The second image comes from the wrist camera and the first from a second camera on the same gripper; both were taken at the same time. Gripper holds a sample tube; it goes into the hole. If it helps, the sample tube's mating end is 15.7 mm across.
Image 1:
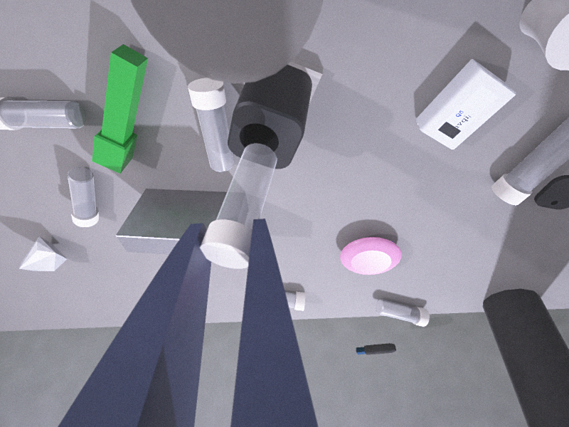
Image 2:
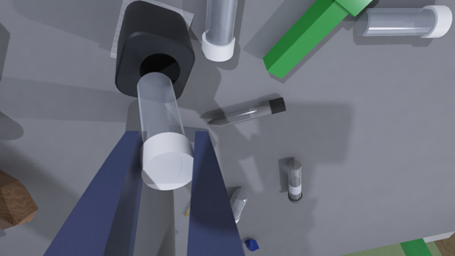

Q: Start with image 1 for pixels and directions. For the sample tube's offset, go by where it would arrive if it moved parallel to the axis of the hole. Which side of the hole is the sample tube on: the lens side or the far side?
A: the lens side
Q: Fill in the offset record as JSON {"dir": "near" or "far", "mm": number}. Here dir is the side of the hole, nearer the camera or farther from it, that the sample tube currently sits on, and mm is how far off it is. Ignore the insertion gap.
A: {"dir": "near", "mm": 2}
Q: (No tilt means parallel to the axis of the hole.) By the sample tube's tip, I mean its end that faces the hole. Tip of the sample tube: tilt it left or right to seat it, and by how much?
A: Left by 2.6°
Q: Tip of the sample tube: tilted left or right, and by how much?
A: Right by 2.6°
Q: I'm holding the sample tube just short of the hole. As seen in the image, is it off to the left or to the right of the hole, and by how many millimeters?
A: To the right, 3 mm
